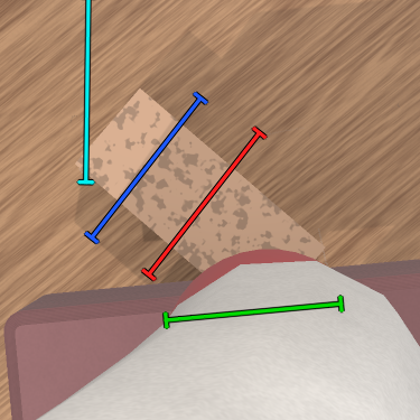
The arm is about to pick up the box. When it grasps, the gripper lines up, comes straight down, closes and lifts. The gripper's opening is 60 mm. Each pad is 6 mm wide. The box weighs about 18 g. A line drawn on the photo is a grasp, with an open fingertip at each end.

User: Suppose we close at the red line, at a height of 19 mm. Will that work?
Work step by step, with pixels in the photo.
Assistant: Open fingertips: [148, 274] and [259, 132]
Way in: clear.
The fingers overlap it by 8 mm from their tips.
Width at the pads: 32 mm
Once gripped, the pads press on it head-on.
Weight: about 18 g
Center of mass: [200, 205], 1 mm horizontally from the middle of where it's gripped
The pads can hold that.
Answer: Yes.
